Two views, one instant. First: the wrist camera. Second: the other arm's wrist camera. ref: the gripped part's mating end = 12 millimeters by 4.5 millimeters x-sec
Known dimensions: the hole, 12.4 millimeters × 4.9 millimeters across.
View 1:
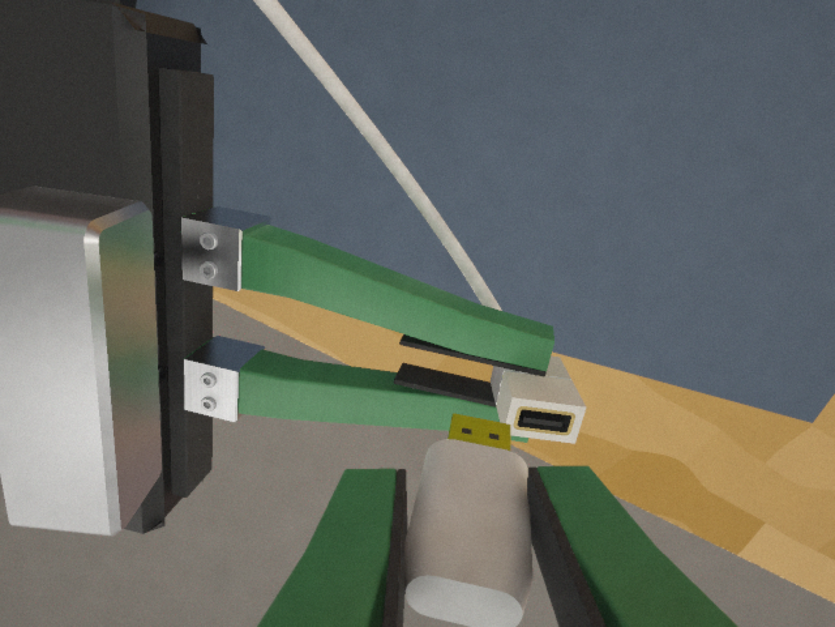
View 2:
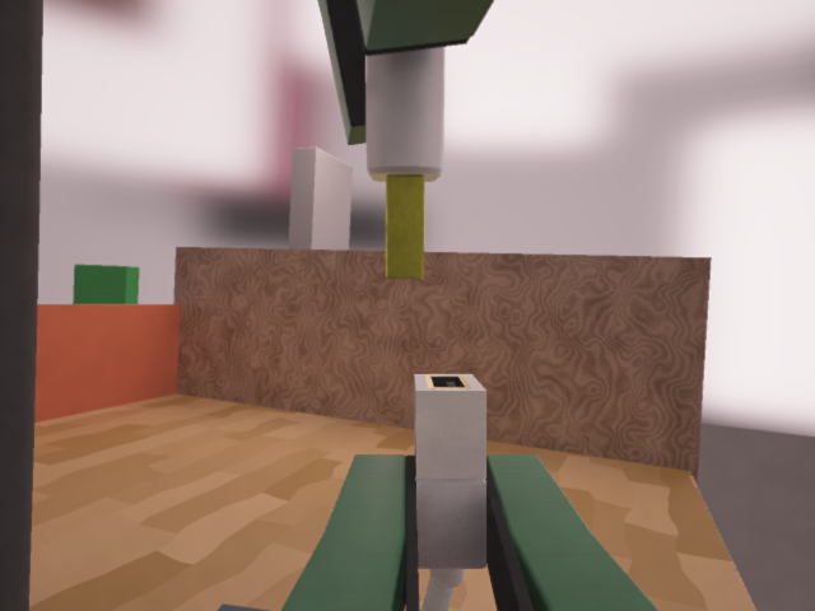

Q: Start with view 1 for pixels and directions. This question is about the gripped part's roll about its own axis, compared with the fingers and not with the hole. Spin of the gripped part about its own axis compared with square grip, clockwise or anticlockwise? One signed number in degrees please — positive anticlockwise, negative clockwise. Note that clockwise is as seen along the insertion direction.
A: -8
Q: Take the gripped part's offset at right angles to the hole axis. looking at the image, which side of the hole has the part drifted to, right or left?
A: left
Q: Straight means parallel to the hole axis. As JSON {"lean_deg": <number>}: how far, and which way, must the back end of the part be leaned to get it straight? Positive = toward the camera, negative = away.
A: {"lean_deg": -4}
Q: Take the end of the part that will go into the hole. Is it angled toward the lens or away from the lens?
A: Away from the lens
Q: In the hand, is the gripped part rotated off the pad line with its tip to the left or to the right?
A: Right
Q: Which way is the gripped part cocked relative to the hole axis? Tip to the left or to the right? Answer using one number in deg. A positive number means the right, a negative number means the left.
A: 8
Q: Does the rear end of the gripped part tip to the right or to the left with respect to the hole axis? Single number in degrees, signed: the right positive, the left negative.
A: -8
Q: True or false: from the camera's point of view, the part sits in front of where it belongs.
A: True
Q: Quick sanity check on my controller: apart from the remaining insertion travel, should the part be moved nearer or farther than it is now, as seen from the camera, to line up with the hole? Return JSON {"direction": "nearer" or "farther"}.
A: {"direction": "farther"}
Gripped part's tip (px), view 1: [479, 427]
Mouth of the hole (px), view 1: [544, 421]
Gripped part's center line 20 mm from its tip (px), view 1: [473, 492]
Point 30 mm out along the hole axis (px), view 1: [578, 511]
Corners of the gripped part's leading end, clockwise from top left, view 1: [452, 412], [511, 423], [507, 442], [449, 430]
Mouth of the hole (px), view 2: [446, 381]
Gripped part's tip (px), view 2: [404, 273]
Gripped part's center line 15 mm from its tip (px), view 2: [404, 153]
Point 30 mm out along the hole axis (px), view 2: [447, 199]
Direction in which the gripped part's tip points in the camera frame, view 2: [0.00, 0.99, 0.17]
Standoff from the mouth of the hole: 16.8 mm
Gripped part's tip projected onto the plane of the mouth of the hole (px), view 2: [404, 404]
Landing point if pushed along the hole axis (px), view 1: [472, 385]
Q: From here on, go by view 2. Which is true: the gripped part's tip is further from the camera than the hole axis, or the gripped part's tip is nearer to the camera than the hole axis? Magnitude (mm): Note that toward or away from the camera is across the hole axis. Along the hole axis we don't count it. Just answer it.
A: 19.0 mm nearer
